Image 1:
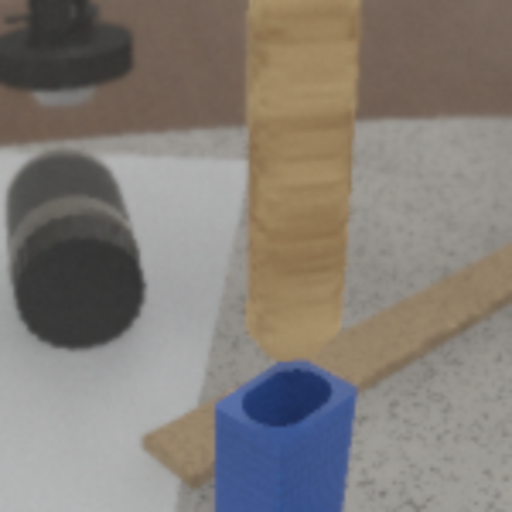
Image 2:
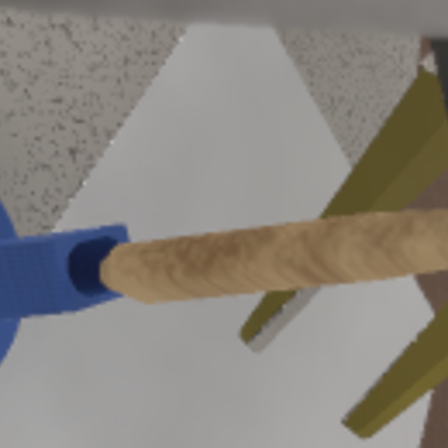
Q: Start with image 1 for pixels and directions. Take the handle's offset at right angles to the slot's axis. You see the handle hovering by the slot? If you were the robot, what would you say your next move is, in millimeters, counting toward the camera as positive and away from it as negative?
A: +3.5 mm
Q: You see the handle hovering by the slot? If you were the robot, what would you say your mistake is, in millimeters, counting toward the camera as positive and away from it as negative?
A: -3.5 mm
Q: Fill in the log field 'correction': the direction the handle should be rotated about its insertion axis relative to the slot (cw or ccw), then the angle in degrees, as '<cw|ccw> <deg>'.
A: ccw 34
